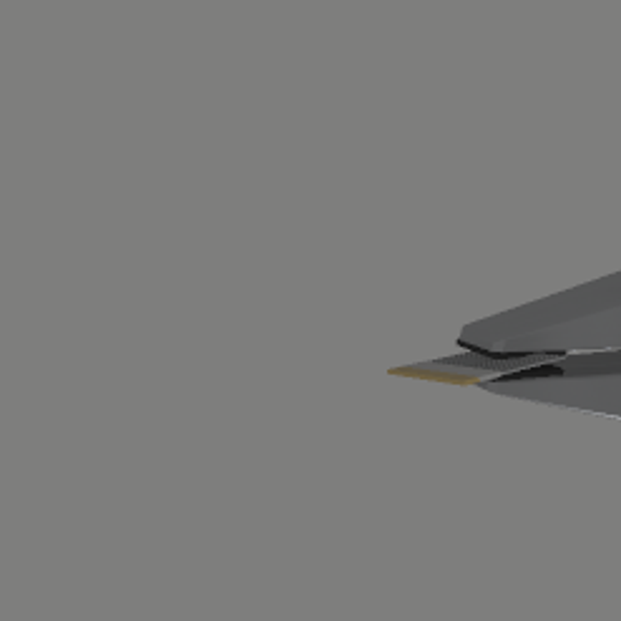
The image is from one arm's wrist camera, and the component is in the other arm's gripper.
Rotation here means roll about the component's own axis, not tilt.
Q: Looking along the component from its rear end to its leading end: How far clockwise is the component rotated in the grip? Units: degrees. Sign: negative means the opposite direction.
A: +11
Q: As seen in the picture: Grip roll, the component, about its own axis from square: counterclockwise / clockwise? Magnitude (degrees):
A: counterclockwise, 11°
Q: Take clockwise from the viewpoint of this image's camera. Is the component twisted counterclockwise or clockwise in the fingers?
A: counterclockwise
